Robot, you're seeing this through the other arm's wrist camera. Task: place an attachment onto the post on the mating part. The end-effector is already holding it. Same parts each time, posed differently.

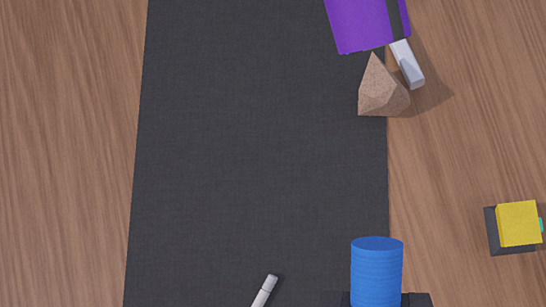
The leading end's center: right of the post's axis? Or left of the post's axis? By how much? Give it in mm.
Left, 2.3 mm
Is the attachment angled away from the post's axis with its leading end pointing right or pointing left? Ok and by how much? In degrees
Right, 16°
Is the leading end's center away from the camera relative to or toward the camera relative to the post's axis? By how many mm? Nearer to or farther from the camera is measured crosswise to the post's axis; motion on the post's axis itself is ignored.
Toward, 0.2 mm
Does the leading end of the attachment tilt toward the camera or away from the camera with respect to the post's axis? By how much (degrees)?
Away, 16°
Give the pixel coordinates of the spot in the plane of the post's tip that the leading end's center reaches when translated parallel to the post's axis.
[369, 243]

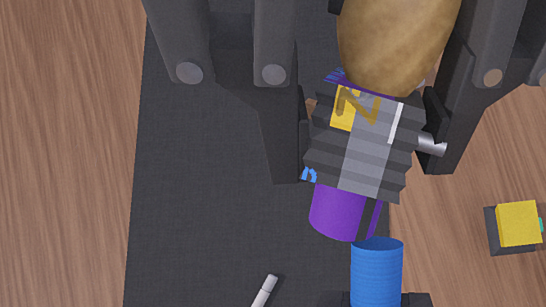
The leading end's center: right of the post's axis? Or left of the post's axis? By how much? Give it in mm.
Left, 10.9 mm
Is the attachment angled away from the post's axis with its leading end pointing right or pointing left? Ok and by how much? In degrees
Left, 13°
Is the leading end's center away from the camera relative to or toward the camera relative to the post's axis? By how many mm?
Away, 3.7 mm
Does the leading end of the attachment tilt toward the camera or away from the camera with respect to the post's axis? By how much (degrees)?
Away, 16°
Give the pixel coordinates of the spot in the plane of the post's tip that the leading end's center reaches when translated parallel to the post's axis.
[341, 239]

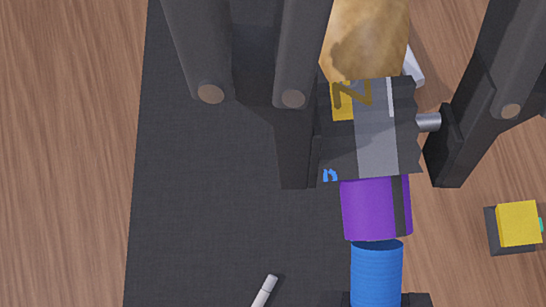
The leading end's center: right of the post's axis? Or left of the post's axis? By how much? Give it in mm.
Right, 0.4 mm
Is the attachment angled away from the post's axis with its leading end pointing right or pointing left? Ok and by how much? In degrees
Right, 7°
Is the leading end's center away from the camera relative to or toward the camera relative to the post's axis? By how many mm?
Toward, 1.7 mm
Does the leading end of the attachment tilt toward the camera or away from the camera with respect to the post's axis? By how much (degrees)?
Toward, 6°
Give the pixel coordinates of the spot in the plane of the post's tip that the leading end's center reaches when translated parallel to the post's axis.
[378, 244]

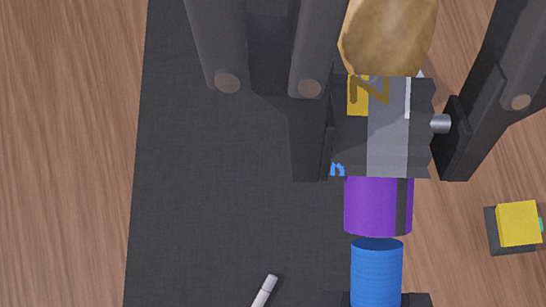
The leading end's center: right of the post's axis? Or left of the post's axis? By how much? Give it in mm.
0.0 mm
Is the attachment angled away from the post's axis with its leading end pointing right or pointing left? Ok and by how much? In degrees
0°
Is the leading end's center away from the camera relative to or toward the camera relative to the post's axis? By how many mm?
0.0 mm
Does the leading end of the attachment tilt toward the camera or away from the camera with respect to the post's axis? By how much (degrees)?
0°
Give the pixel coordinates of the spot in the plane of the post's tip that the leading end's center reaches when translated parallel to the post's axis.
[377, 243]
